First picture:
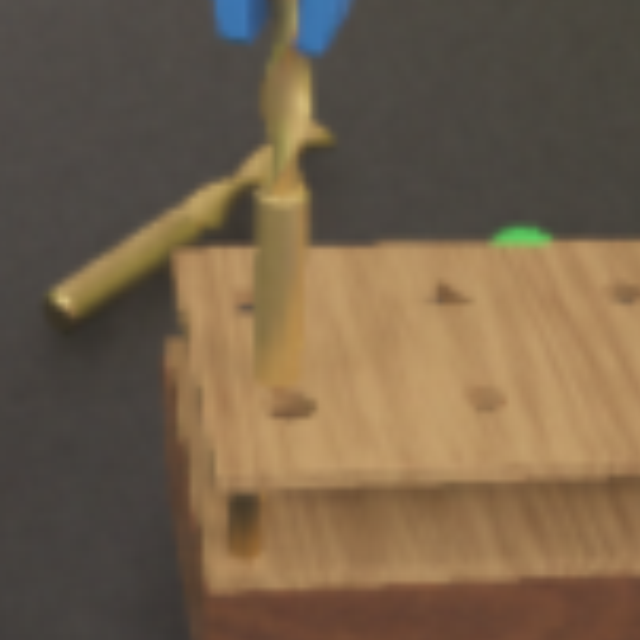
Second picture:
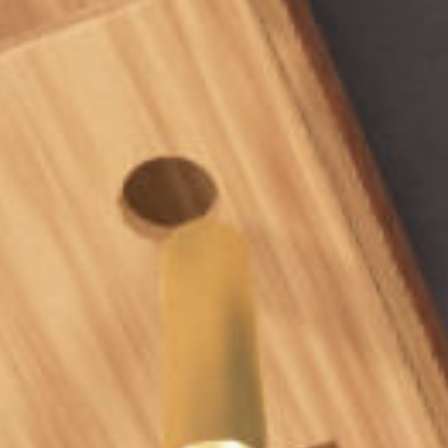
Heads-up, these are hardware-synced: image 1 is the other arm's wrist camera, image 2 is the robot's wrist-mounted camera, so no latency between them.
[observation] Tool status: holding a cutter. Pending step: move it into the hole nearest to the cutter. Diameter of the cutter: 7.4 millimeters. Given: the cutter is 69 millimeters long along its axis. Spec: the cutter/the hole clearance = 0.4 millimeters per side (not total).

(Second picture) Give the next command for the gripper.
Shift the cutter 3 mm left and 4 mm to the near side. Then slide it straight in.
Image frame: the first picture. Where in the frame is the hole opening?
(288, 404)
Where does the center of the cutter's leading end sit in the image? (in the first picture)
(276, 379)
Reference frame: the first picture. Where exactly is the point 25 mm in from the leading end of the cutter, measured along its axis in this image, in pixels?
(281, 227)
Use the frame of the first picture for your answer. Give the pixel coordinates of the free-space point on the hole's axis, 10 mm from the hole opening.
(292, 345)
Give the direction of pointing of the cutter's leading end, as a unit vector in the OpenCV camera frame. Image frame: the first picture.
[-0.05, 0.90, 0.42]
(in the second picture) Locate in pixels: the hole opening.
(169, 202)
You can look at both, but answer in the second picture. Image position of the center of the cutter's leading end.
(205, 253)
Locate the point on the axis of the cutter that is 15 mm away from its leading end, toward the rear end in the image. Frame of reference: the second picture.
(211, 356)
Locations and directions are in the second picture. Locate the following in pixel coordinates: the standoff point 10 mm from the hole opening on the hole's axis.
(167, 264)
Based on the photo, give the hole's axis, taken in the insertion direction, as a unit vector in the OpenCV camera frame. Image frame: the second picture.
[-0.01, -0.38, 0.92]
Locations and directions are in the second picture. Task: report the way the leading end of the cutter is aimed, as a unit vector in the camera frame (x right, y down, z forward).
[-0.04, -0.40, 0.91]
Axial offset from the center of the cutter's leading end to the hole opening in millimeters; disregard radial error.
1 mm
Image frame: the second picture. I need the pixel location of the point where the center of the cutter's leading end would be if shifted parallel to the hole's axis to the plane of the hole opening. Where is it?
(205, 244)
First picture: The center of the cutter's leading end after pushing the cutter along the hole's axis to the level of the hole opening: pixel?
(276, 387)
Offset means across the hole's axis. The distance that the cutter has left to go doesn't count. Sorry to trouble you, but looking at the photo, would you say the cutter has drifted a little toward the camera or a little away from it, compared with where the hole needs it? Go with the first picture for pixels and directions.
away
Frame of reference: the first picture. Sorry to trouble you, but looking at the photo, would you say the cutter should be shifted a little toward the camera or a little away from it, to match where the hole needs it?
toward
